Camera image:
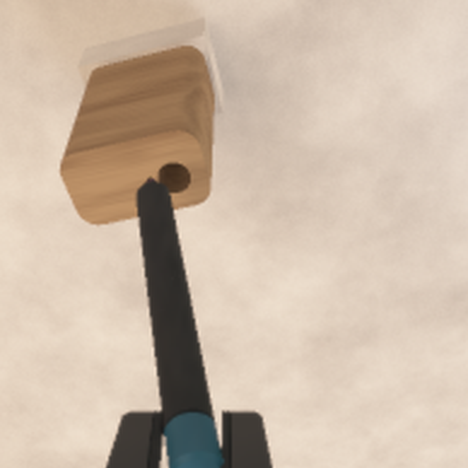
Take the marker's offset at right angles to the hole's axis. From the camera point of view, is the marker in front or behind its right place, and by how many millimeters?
In front, 4.4 mm
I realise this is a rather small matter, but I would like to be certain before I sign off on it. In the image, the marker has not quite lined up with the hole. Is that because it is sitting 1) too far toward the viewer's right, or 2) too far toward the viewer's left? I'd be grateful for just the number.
2
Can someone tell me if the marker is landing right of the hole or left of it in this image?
It's landing left of it.
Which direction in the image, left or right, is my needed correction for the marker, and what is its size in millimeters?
Right, 8.0 mm
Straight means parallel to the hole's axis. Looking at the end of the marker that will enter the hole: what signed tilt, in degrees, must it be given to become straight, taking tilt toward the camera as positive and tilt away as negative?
5°
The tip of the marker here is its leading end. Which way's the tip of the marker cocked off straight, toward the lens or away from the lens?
Away
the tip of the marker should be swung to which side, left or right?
right
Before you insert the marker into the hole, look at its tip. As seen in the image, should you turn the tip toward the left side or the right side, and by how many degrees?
The right side, 8 degrees
